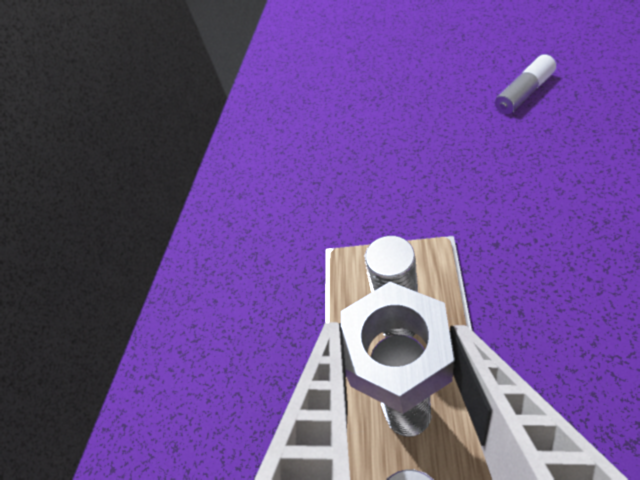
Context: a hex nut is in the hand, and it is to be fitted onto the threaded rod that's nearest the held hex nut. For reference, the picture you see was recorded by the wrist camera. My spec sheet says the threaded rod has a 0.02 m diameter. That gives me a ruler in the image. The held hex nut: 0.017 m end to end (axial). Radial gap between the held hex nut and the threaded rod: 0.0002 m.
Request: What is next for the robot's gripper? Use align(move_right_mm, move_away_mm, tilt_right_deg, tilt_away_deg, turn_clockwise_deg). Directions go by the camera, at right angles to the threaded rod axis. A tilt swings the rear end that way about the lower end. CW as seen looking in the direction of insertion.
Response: align(0.0, 0.0, 0, 0, 0)

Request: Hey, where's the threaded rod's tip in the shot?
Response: [398, 360]

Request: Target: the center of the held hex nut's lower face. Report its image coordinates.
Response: [398, 356]

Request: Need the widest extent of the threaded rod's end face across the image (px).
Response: 55

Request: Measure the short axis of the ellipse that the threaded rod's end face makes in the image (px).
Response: 51

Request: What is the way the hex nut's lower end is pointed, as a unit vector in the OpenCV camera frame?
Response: [0.20, 0.59, 0.78]

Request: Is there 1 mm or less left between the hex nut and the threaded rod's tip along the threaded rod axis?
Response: no

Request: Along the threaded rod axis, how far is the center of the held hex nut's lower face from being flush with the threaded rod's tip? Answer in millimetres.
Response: 3.0 mm

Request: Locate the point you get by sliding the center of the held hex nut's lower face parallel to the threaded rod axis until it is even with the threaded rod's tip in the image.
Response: [398, 360]
